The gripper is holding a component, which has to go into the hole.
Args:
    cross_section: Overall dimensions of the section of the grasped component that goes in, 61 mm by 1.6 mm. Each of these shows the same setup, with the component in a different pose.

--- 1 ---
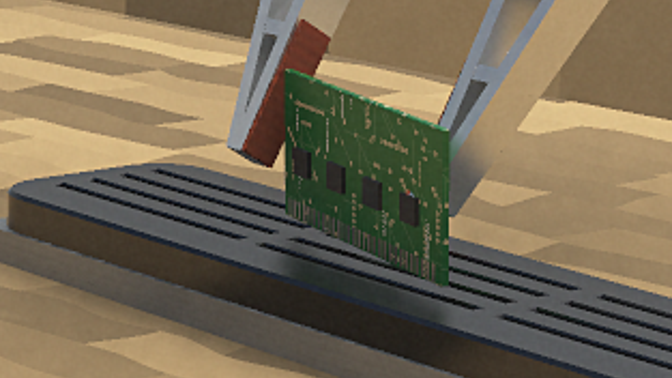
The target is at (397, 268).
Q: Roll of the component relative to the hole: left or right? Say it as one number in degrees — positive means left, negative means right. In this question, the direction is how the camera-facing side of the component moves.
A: 12

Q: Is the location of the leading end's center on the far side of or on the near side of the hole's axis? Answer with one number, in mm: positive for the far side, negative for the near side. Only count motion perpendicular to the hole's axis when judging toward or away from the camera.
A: 3.8

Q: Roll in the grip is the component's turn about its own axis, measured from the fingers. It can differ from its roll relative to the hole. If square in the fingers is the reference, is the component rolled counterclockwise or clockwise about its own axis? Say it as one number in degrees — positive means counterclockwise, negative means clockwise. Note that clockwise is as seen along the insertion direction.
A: -12
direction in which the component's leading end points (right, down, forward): [0.01, 0.96, 0.28]

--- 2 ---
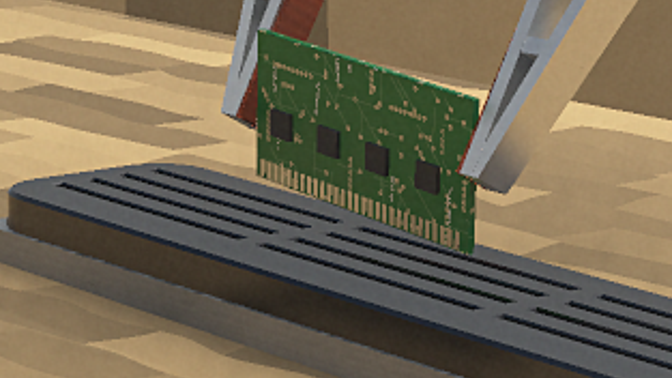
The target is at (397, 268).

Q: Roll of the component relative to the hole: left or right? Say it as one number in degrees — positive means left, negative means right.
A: 0

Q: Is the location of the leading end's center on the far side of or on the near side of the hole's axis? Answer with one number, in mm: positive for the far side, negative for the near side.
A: -0.7

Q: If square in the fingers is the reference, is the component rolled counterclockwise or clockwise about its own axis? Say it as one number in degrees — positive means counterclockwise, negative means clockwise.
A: 0
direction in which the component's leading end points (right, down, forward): [-0.01, 0.94, 0.34]

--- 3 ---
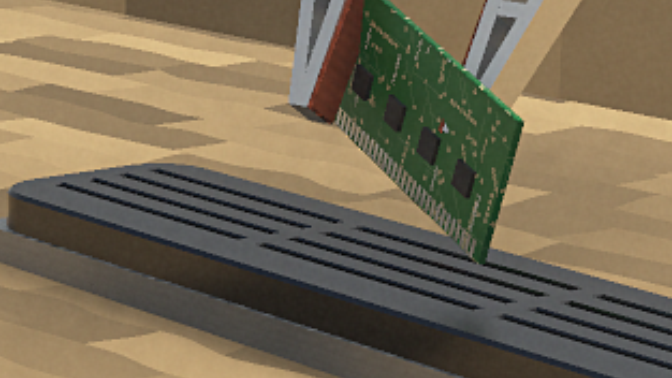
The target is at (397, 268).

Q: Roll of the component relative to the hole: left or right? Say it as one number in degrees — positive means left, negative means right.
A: 13

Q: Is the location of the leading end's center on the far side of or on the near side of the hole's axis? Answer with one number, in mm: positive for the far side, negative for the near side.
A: 8.9

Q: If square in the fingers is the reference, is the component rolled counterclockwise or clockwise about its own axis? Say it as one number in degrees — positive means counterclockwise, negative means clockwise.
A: -26
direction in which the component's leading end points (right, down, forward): [-0.21, 0.88, 0.43]

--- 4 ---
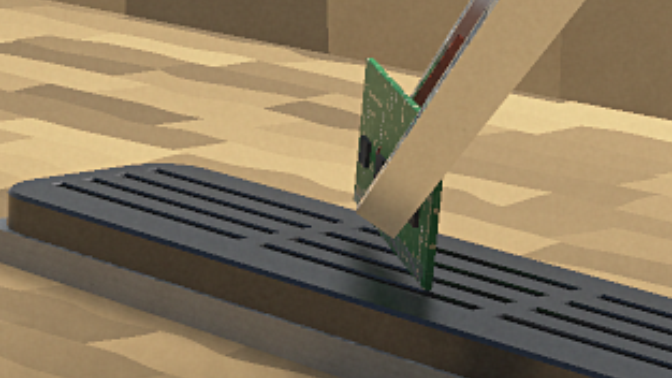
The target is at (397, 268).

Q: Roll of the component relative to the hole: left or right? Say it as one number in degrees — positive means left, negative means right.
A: 29

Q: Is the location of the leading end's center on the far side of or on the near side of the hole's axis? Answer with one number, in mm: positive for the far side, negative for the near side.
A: 9.2

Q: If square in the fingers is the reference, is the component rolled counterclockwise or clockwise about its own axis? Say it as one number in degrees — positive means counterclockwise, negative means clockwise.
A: 18
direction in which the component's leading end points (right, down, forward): [-0.08, 0.95, 0.29]

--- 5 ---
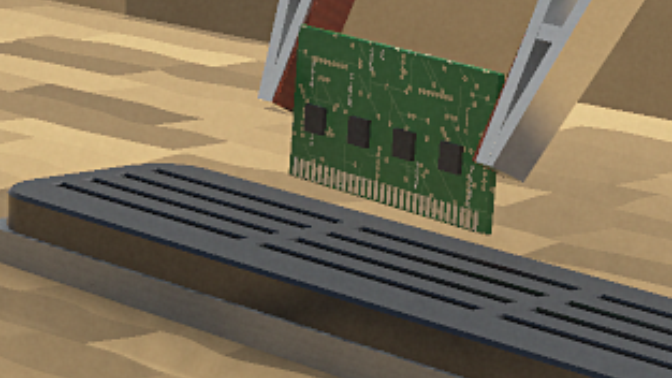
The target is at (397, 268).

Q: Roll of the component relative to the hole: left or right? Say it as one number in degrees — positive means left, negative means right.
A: 4

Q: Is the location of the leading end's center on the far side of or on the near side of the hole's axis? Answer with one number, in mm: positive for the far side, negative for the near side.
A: -2.6

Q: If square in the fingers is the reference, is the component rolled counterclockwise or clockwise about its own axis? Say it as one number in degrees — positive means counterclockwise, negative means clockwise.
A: 0
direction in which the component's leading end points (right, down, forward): [-0.07, 0.98, 0.21]

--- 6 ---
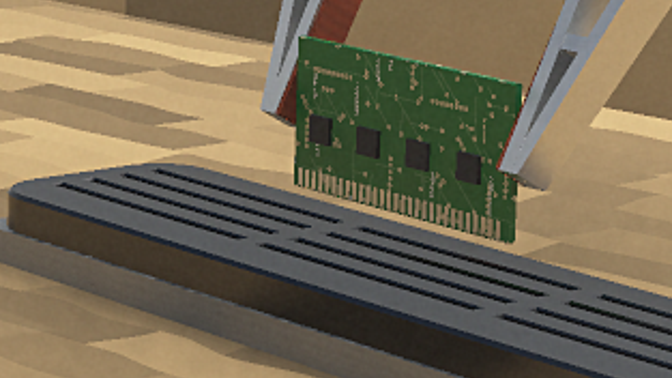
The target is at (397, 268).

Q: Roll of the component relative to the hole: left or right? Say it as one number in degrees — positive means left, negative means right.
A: 0

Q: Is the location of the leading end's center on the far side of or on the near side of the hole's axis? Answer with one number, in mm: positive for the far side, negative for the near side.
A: 0.0

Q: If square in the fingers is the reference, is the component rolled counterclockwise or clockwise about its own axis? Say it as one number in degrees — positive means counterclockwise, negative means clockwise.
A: 0
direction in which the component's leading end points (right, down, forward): [-0.03, 0.97, 0.24]

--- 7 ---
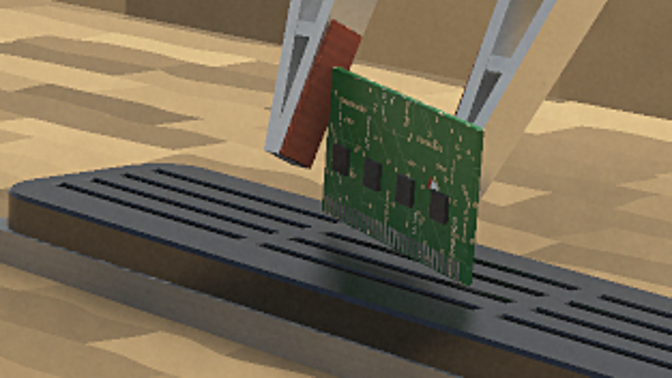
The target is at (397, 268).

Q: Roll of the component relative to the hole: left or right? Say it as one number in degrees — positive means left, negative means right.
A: 15

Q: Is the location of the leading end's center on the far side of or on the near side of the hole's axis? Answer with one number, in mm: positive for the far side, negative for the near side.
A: 8.0

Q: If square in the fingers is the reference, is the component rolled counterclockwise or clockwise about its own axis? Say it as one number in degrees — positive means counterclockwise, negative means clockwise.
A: -15
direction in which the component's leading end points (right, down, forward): [-0.06, 0.97, 0.25]

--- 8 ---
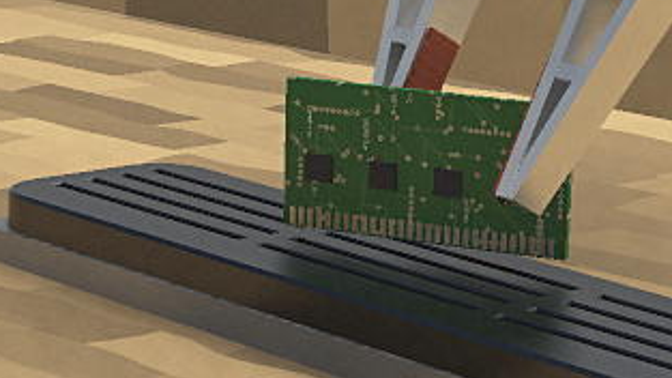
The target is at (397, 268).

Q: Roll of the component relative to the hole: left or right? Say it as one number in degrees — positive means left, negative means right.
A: -23

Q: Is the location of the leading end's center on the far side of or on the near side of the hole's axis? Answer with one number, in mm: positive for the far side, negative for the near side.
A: 12.4

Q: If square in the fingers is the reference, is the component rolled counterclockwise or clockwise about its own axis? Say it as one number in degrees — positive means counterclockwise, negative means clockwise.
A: 23
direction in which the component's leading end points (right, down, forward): [-0.02, 0.97, 0.23]
